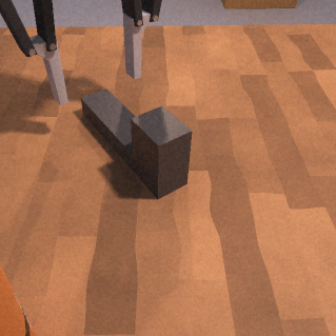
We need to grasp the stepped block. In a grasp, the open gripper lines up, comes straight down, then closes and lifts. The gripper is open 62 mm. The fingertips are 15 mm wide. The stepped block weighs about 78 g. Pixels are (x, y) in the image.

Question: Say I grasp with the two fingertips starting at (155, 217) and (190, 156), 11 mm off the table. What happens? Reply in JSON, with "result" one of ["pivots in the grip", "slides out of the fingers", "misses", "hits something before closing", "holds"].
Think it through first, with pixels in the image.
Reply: Way in: clear.
The fingers overlap it by 40 mm from their tips.
They meet a corner or a slope.
That's too steep for friction to hold.
Answer: {"result": "slides out of the fingers"}
